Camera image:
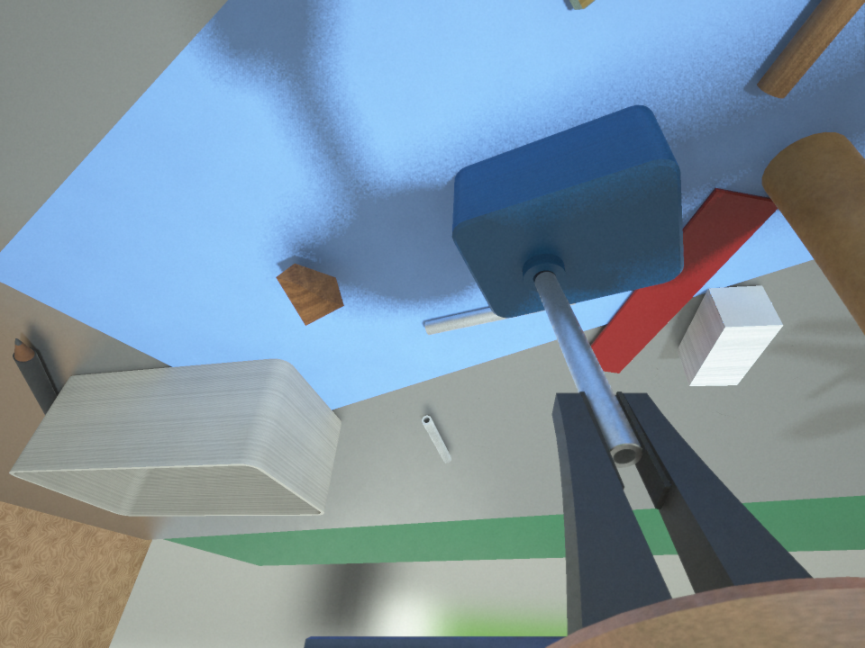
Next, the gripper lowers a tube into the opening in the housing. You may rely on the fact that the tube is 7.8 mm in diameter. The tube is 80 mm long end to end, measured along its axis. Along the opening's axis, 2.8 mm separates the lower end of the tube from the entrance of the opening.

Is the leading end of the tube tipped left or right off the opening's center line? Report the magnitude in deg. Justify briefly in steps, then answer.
Leading end at x=545, y=281
50 mm back along its center line: x=584, y=368
If it were straight, that would be at x=562, y=406
The difference has a component of 26.3 px right
At about 3.71 px/mm, that's 26.3 / 3.71 = 7.1 mm
Its tail end leans asin(7.1 / 50) = 8° that way, so its leading end points left
Answer: Left, 8 degrees
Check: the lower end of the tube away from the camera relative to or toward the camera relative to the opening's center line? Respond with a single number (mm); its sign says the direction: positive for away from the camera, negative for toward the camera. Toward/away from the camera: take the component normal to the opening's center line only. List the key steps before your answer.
Leading end at x=545, y=281, opening at x=544, y=278
Gap along the axis ≈ 2.8 mm
Pushed straight in, it lands at x=544, y=275
Its miss has a component of 2.2 px toward the camera
Scale that way ≈ 1.86 px/mm
Offset = 2.2 / 1.86 = 1.2 mm
Answer: -1.2
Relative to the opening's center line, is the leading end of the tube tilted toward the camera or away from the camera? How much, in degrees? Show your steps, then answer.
If it were straight, the tube would be seen about 48° from end-on
It's seen about 31° from end-on
Its tail end leans 48 - 31 = 17° toward the camera, so its leading end points away from the camera
Answer: Away, 17 degrees
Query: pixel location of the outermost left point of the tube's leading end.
x=534, y=283
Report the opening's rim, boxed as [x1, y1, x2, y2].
[533, 270, 555, 285]
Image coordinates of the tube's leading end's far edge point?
x=547, y=290
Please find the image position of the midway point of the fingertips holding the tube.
x=597, y=401
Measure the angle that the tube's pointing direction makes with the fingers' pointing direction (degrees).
0 degrees
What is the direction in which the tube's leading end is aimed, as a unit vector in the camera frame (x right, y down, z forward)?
[0.00, -0.55, 0.84]
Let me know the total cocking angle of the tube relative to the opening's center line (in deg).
19 degrees
